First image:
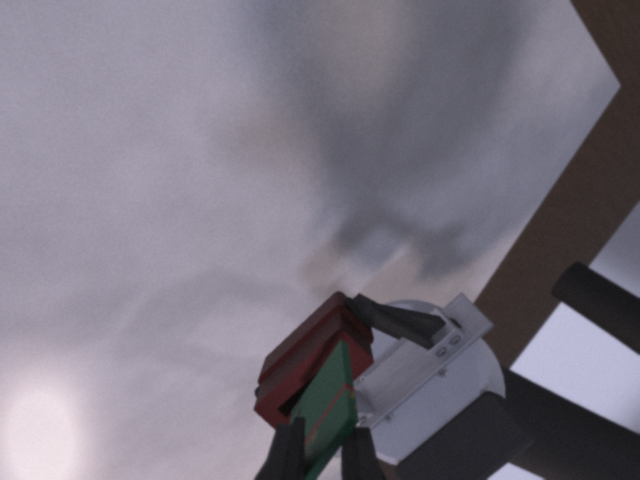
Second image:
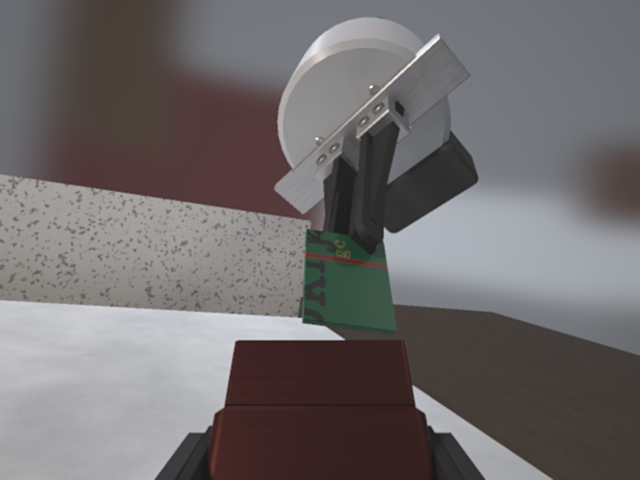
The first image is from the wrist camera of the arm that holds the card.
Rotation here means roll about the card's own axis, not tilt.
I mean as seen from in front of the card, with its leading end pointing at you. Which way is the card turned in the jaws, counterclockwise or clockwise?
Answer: Counterclockwise
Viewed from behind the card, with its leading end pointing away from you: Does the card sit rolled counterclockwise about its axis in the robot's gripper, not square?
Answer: No
